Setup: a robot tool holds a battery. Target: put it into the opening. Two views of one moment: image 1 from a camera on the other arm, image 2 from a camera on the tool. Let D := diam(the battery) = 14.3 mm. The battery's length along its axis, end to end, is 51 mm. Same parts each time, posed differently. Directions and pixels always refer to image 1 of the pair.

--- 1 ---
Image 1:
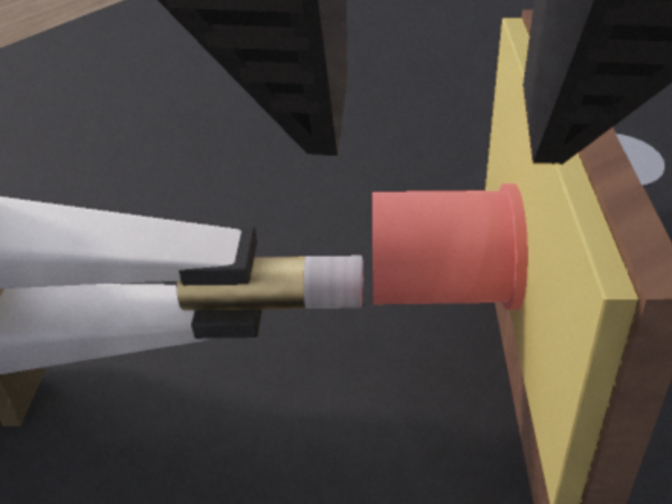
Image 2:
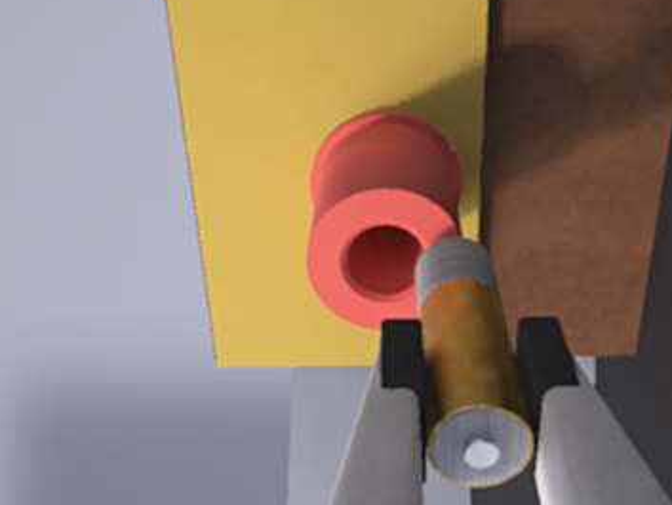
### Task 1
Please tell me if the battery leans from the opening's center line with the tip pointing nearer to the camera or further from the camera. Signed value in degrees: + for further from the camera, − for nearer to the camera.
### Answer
0
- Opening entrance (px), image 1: [373, 248]
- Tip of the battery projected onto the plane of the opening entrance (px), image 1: [373, 281]
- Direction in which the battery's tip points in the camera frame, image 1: [1.00, -0.01, 0.02]
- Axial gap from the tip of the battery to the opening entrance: 3 mm

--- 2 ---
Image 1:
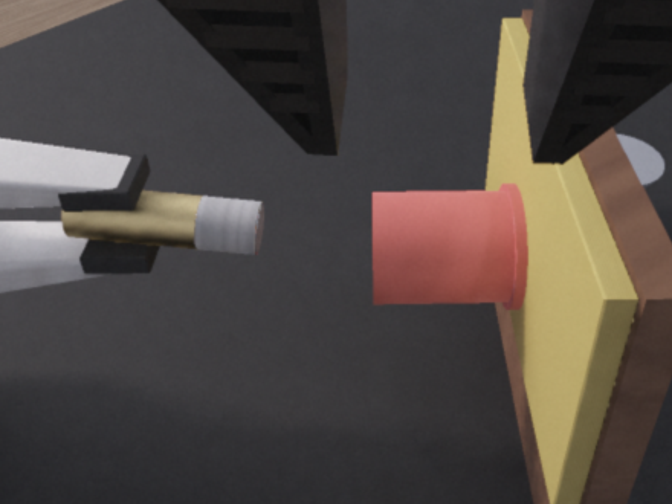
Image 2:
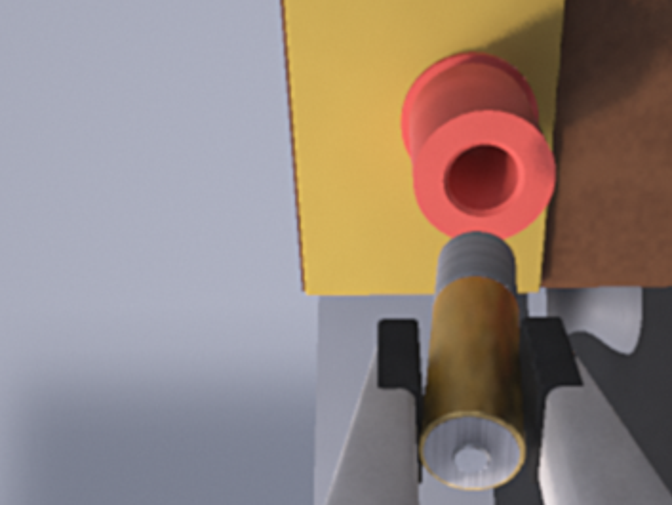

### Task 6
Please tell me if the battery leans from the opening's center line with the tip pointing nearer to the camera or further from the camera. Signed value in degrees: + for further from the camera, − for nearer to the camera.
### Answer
2
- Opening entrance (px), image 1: [373, 248]
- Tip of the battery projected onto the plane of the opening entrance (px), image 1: [372, 227]
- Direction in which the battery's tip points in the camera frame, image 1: [0.99, 0.10, 0.05]
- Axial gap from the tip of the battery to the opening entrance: 30 mm

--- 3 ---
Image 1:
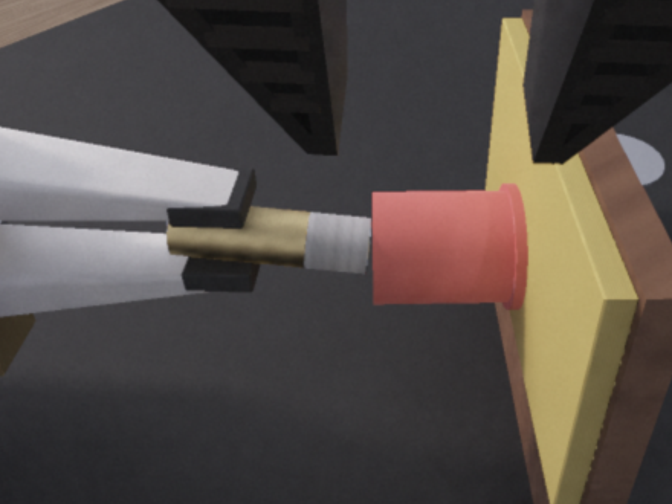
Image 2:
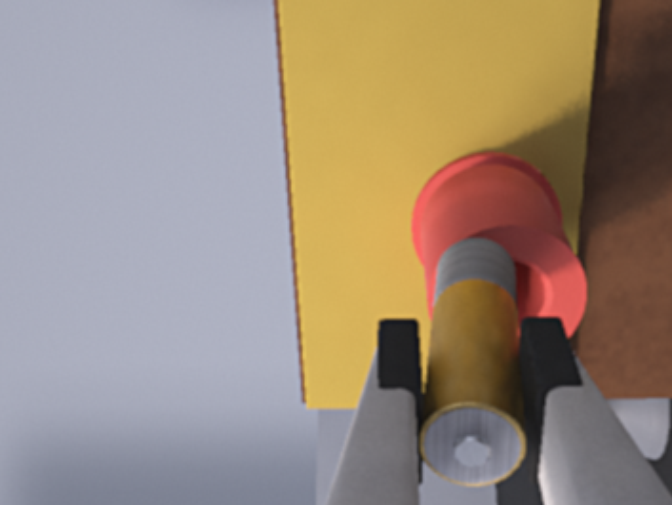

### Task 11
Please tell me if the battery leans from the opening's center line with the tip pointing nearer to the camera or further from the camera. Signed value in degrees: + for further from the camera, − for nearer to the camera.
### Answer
1
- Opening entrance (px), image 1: [373, 248]
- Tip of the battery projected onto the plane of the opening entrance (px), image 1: [372, 246]
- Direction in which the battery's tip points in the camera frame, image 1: [0.99, 0.10, 0.04]
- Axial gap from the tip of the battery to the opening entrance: 1 mm

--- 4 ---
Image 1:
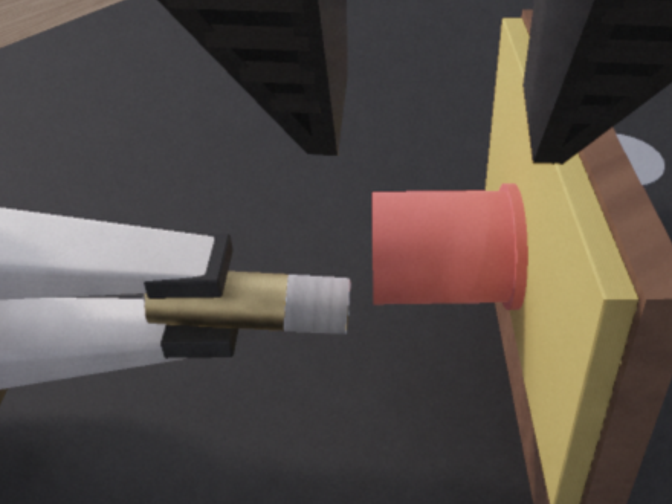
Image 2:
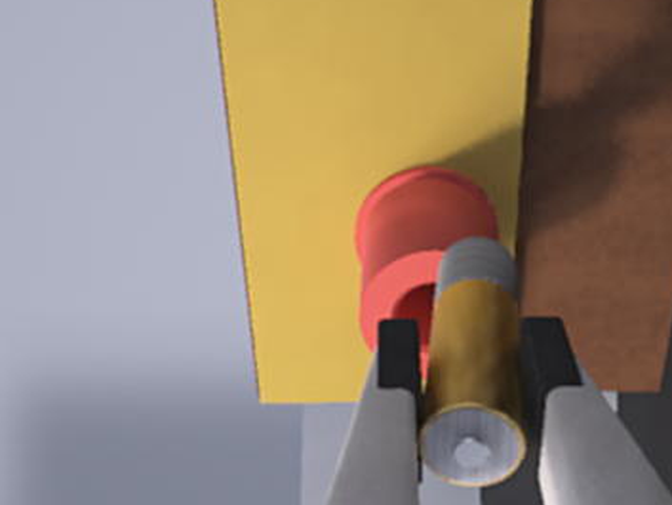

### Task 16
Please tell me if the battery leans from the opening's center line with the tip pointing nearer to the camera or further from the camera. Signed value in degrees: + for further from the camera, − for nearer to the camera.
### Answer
5
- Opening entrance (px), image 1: [373, 248]
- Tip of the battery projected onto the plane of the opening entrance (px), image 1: [373, 305]
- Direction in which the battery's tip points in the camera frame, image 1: [0.99, 0.07, 0.09]
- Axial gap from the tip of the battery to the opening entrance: 7 mm
